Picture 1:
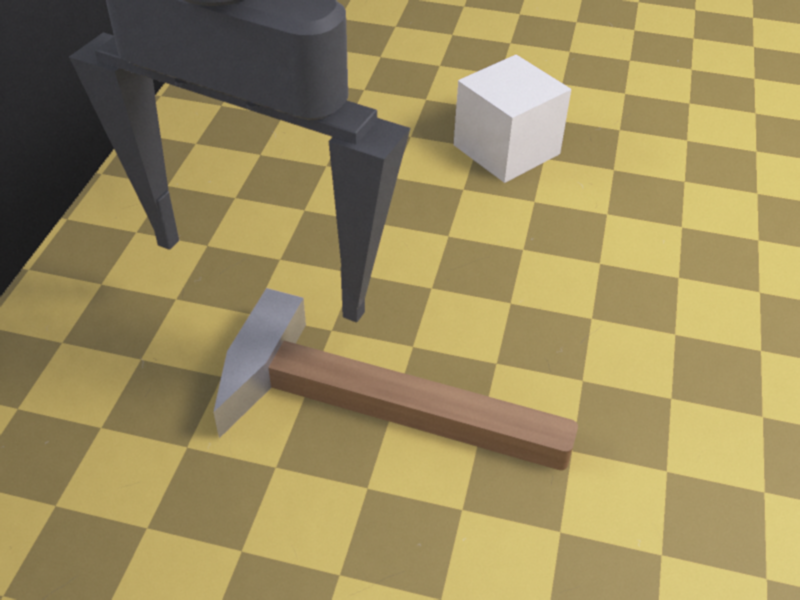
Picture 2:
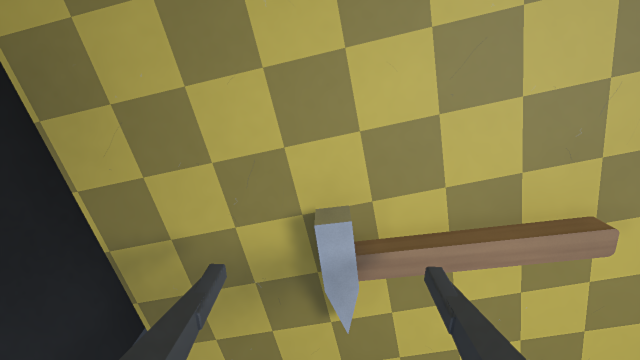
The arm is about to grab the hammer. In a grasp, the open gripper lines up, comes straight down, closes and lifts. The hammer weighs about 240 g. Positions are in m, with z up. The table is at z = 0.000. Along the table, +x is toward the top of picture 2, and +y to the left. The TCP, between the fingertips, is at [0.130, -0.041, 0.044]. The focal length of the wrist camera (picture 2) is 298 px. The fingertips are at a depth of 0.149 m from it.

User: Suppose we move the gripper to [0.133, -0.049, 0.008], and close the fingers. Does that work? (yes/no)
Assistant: yes

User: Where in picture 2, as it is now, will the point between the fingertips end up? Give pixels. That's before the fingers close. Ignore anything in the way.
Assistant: [338, 230]

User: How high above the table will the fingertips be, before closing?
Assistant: 0.008 m
